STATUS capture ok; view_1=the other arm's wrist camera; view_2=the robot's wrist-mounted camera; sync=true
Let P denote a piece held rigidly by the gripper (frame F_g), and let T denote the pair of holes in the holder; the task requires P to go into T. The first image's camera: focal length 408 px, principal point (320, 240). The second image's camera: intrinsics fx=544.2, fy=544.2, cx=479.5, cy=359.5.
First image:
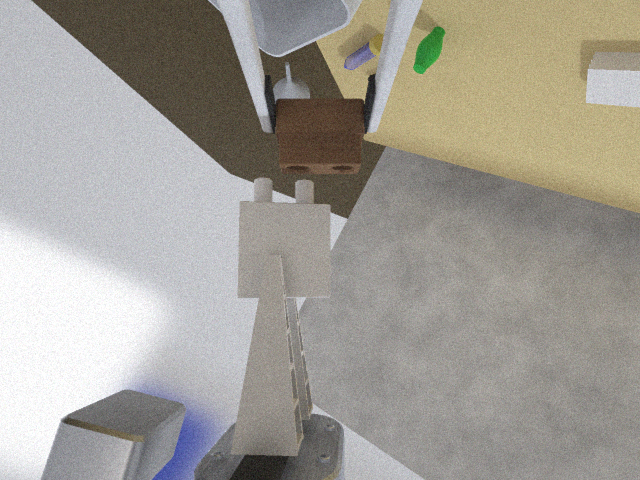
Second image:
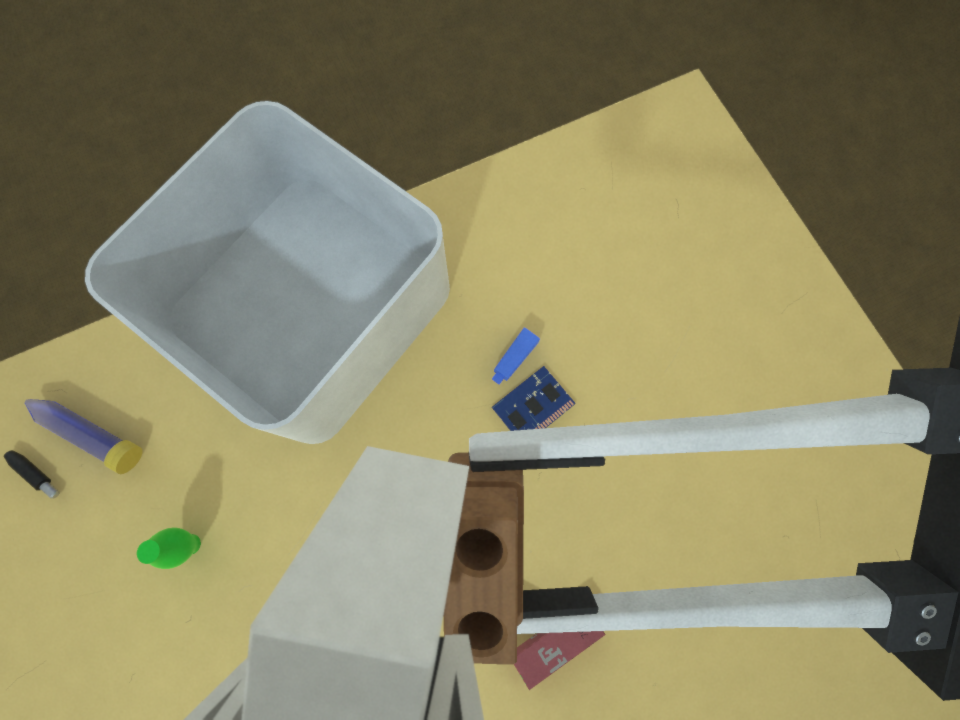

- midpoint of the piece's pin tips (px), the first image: (284, 180)
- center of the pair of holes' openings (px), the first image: (319, 169)
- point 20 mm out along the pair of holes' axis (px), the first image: (319, 214)
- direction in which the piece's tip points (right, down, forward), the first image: [0.00, -0.99, 0.11]
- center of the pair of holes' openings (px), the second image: (479, 594)
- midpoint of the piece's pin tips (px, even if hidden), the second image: (412, 523)
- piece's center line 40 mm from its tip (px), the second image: (355, 697)
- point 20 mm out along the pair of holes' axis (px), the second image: (472, 672)
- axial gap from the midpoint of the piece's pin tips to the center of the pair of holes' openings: 1.7 mm
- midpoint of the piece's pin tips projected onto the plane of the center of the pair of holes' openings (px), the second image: (414, 519)
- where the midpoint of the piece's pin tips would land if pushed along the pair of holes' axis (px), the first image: (284, 177)
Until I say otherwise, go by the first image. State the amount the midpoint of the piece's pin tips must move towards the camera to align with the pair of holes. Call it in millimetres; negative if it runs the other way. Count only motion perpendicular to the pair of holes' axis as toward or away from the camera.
+13.5
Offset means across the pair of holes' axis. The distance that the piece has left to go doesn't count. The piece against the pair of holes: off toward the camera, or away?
away
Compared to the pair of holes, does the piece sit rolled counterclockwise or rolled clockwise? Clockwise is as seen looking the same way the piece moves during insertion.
clockwise
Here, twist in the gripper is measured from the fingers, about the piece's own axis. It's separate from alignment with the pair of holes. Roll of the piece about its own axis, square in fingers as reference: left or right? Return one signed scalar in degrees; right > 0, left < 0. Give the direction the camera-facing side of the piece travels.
+16
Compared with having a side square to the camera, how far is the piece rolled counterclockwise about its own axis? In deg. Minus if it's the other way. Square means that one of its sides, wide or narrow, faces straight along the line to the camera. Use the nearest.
-6
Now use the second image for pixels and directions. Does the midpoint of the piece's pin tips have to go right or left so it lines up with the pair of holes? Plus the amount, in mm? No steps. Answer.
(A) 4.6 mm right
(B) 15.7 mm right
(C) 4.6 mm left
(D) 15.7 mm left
B
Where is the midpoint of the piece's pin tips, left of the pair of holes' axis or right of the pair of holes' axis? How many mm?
left, 15.7 mm
